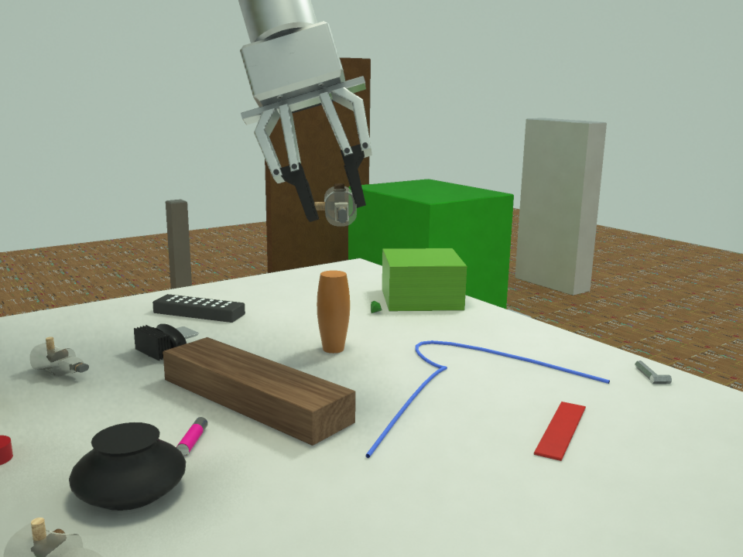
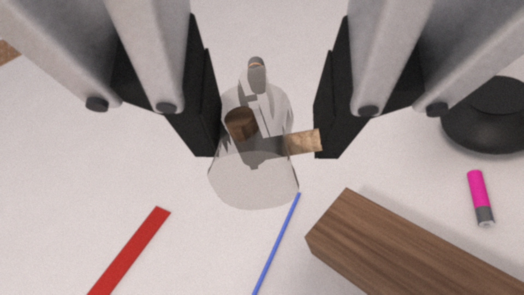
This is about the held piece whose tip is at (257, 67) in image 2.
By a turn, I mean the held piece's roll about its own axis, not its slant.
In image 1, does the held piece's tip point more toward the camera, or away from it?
toward
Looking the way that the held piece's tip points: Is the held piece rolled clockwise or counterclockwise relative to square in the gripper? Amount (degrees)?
counterclockwise, 14.8°
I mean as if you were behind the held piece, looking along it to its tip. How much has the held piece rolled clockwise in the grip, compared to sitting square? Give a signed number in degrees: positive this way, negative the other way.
-14.8
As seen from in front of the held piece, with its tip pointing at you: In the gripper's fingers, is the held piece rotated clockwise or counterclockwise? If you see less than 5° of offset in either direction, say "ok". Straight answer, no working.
clockwise
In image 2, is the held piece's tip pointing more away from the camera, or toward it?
away
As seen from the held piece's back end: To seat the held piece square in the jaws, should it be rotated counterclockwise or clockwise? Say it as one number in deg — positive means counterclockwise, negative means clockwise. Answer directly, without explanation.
-14.8
